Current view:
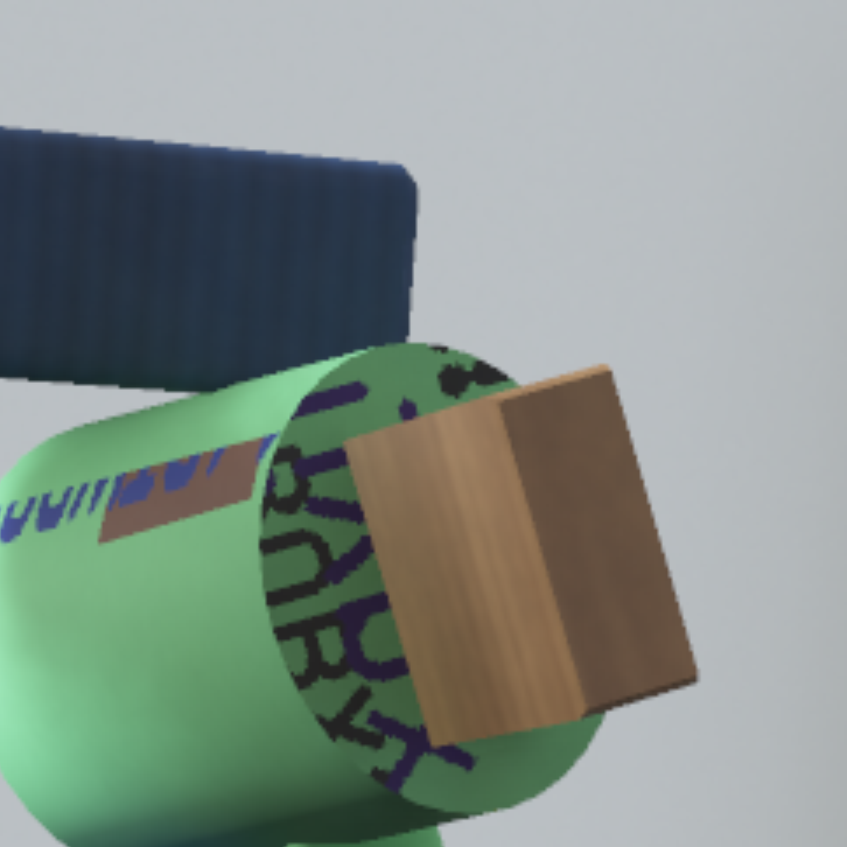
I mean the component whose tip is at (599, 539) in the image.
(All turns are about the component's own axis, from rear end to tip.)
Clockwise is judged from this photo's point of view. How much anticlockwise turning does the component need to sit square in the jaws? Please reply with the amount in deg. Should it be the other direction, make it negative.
-18.2

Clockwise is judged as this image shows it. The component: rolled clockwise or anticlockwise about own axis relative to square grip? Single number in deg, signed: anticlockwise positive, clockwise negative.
18.2

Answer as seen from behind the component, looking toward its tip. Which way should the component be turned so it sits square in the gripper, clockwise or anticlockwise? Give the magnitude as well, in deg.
18.2° anticlockwise

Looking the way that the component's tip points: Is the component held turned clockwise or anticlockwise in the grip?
Clockwise
